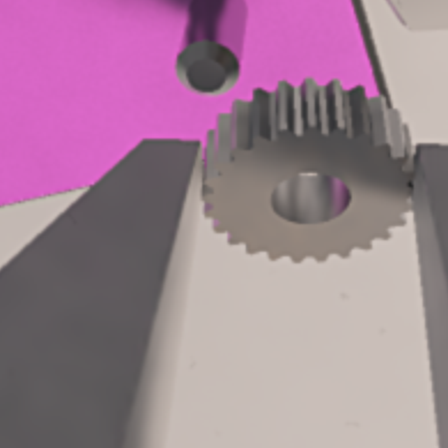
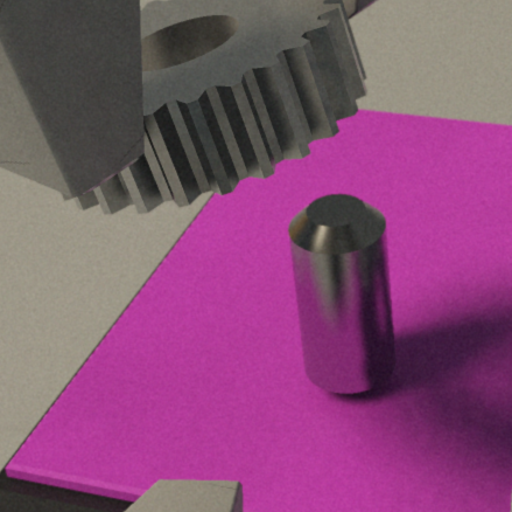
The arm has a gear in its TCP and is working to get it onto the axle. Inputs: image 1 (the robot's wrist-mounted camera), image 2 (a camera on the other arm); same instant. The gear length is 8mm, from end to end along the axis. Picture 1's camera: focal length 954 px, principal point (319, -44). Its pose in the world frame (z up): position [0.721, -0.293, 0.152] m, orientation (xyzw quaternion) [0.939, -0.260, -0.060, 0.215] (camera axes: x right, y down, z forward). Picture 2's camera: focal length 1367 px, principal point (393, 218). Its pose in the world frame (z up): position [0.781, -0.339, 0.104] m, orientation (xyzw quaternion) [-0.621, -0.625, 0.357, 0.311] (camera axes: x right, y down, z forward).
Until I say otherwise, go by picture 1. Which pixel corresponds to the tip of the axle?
(206, 76)

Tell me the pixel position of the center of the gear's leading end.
(307, 150)

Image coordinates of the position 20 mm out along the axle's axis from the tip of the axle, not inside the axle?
(190, 157)

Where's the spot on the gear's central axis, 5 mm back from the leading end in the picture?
(309, 180)

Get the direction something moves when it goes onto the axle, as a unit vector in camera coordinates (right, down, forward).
[0.00, -0.44, 0.90]

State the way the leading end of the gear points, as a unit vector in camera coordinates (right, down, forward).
[-0.05, -0.62, 0.78]

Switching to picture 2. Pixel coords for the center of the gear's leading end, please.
(211, 126)

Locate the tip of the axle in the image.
(335, 209)

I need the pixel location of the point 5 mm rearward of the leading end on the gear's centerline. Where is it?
(192, 75)

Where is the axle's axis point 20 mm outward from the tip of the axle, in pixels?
(319, 32)

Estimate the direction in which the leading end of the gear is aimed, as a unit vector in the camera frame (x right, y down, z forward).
[0.27, 0.84, 0.47]

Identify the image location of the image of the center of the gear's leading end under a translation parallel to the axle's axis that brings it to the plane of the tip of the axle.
(235, 289)

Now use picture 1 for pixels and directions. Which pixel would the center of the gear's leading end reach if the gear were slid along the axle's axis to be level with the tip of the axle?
(309, 79)

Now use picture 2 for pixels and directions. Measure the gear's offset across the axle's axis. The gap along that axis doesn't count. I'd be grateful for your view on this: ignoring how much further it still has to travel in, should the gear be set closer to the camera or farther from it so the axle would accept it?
farther

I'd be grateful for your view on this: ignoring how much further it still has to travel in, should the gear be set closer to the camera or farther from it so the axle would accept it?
farther

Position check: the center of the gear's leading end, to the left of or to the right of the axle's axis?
Left

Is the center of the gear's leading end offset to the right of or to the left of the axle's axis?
Left

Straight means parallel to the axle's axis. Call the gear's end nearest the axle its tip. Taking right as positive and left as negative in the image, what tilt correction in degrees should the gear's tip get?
-12°

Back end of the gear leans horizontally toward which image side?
Left

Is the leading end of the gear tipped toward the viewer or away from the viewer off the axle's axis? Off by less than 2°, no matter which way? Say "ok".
Toward
